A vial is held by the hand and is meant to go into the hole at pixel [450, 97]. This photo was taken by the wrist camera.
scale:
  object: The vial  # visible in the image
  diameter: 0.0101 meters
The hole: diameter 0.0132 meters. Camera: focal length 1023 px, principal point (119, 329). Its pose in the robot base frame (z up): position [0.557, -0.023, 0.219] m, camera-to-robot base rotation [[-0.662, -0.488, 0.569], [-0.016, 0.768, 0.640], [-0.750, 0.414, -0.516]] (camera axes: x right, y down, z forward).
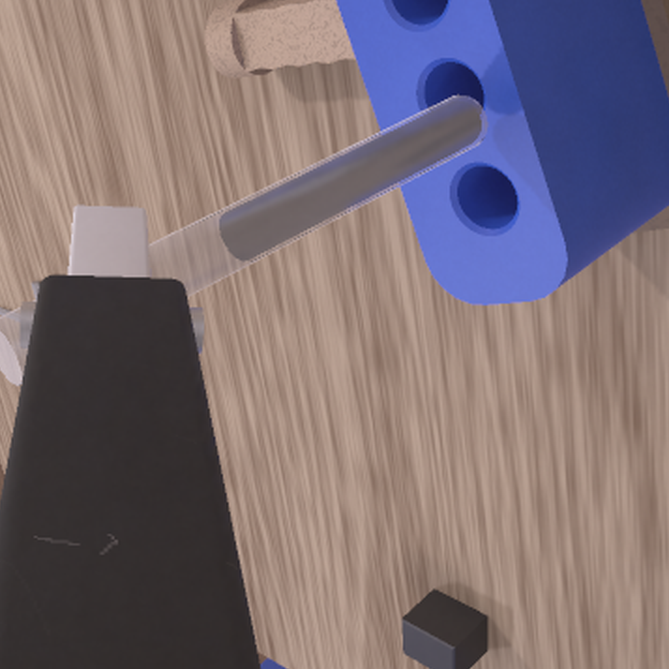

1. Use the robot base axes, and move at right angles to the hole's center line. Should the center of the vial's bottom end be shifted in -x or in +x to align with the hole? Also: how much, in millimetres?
+x, 8.1 mm
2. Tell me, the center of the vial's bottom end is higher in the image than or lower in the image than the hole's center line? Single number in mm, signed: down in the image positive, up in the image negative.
+5.2
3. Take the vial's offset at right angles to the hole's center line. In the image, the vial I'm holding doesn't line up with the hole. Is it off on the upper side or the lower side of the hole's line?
lower
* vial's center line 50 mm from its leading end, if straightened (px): (285, 217)
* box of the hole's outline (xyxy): [421, 63, 481, 130]
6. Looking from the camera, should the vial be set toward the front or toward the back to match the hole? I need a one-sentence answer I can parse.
It should be set toward the back.
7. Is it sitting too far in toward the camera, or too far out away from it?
Too far in toward the camera
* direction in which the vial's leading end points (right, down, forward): [0.81, -0.42, 0.40]
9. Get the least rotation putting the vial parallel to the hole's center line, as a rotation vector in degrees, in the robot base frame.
[5, -6, 0]
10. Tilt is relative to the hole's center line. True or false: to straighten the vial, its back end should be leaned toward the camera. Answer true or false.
true
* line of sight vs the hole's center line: 38 degrees
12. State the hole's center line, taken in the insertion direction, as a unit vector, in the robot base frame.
[0.00, 0.00, -1.00]
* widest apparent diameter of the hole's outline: 69 px
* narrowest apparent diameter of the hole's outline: 58 px
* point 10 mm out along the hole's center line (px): (419, 113)
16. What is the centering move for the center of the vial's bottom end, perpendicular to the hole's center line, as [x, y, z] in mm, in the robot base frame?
[8.1, 0.8, 0.0]
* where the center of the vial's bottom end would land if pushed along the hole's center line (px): (487, 108)
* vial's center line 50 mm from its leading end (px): (260, 224)
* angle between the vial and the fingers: 55 degrees
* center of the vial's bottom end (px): (467, 119)
